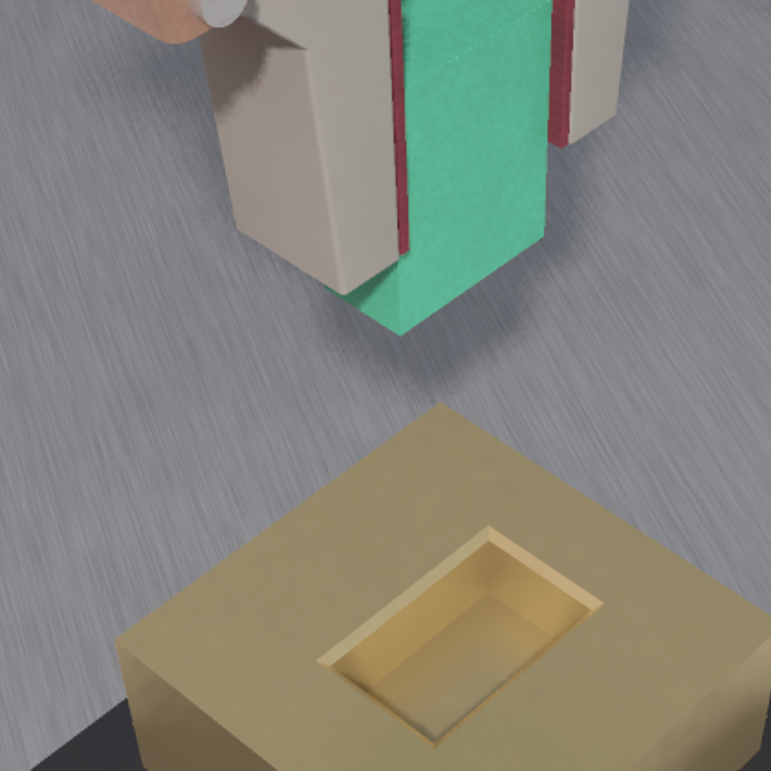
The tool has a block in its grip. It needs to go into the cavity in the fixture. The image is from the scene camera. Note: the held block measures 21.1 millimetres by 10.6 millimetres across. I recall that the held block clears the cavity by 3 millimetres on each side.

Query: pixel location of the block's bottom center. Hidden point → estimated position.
(435, 261)
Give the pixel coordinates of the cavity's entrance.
(462, 631)
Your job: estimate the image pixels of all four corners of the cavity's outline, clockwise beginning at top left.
(330, 660), (488, 534), (591, 604), (434, 738)
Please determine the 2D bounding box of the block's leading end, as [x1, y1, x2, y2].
[324, 192, 544, 336]
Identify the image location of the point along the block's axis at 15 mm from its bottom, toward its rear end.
(433, 136)
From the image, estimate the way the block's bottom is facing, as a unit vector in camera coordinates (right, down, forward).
[-0.01, 0.64, 0.77]
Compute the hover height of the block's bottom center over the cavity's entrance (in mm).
47.1 mm
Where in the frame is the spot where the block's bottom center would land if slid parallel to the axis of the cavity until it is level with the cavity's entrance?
(442, 573)
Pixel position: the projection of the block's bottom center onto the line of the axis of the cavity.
(459, 322)
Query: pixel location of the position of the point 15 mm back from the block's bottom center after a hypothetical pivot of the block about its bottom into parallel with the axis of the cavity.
(433, 136)
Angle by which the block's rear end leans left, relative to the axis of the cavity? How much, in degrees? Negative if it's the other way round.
0
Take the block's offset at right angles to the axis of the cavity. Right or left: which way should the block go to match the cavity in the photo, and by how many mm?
Right, 2.3 mm
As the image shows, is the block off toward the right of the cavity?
No
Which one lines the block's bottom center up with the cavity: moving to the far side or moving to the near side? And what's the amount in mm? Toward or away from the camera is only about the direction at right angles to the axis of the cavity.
near side, 9.3 mm
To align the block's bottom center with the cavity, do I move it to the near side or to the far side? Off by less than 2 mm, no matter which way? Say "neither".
near side
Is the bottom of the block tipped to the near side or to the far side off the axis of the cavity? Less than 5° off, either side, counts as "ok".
ok
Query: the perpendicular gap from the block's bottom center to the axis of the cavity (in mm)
9.6 mm
